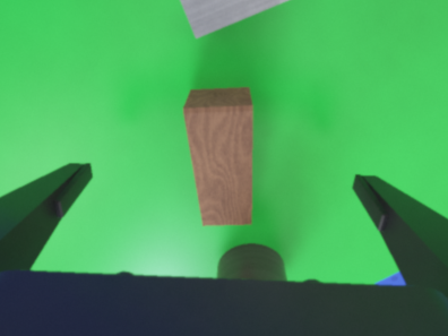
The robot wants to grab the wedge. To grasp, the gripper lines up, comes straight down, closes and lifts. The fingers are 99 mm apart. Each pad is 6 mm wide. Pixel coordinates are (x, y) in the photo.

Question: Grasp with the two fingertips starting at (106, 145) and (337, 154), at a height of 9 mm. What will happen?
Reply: It's held firmly, and lifts cleanly.
